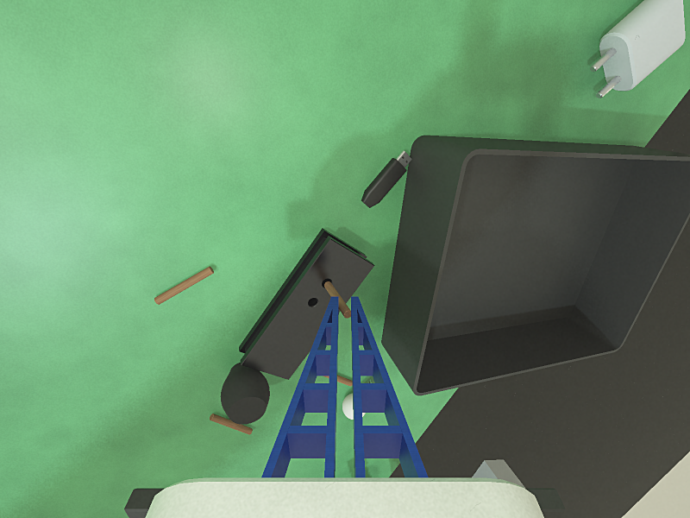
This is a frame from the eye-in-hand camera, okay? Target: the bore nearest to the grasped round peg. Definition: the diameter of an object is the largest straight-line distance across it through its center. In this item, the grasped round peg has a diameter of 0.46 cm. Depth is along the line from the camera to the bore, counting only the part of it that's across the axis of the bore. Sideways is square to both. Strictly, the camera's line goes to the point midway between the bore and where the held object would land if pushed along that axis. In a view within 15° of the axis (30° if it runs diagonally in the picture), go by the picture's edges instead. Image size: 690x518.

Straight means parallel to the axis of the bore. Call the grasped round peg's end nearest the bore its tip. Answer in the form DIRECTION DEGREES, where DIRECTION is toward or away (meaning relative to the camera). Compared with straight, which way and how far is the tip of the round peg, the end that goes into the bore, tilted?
away 3
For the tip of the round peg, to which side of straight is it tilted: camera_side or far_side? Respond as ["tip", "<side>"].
["tip", "far_side"]
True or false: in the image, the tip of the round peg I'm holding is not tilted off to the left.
False
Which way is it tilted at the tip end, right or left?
left
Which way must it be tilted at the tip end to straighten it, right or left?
right
